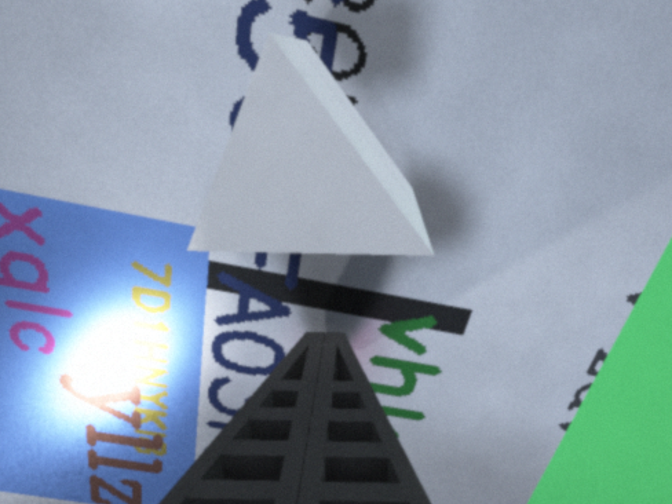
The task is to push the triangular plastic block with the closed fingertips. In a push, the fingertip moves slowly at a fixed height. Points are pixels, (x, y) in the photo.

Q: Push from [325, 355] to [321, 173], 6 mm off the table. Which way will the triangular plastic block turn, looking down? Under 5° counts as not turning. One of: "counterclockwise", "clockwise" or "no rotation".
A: no rotation
